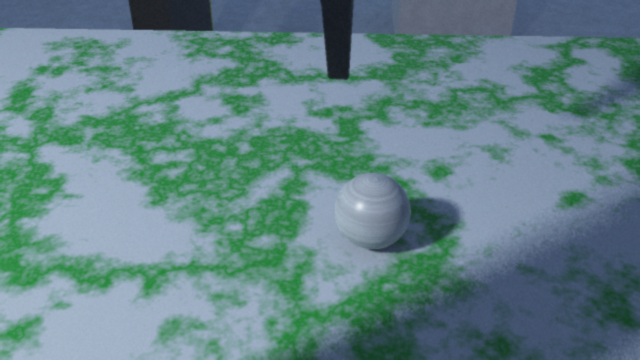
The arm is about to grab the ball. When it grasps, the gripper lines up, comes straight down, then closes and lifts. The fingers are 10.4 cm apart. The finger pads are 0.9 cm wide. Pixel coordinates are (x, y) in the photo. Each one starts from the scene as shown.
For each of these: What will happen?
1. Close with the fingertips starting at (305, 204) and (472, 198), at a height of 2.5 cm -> It's held firmly, and lifts cleanly.
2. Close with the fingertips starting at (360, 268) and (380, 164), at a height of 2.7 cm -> It's held firmly, and lifts cleanly.
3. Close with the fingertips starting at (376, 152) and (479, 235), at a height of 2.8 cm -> The fingers miss it, and close on air.
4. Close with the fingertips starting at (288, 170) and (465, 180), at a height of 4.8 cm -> The fingers miss it, and close on air.
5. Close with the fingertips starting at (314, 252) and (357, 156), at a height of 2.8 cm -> It slips out as the fingers close.
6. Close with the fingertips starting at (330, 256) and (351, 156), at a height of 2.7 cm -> It slips out as the fingers close.
